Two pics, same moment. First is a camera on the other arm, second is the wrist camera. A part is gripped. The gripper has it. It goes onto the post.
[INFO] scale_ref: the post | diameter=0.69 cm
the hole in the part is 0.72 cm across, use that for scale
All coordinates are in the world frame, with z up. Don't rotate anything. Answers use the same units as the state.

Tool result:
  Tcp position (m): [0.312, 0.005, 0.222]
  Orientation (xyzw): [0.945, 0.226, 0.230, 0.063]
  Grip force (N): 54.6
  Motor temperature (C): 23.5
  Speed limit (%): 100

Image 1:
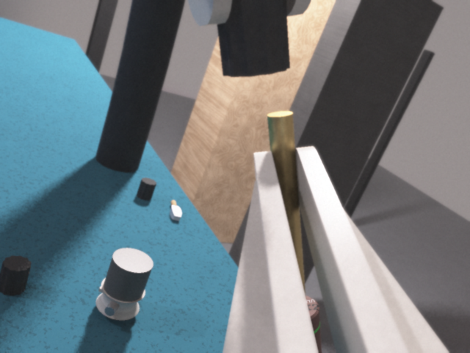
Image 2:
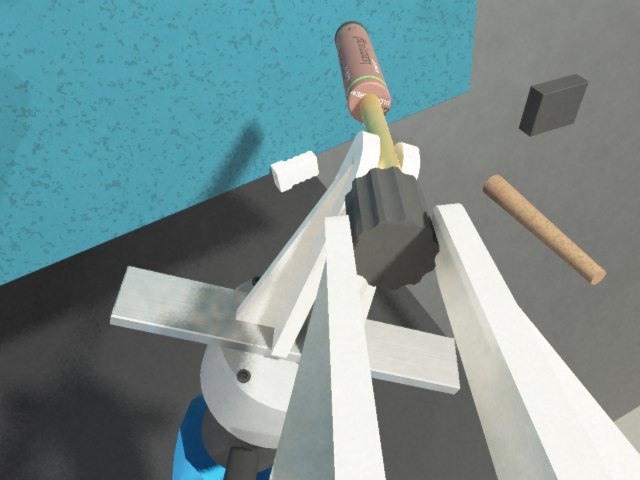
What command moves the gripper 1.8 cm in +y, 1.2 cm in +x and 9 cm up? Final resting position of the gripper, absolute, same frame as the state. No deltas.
[0.324, 0.023, 0.312]
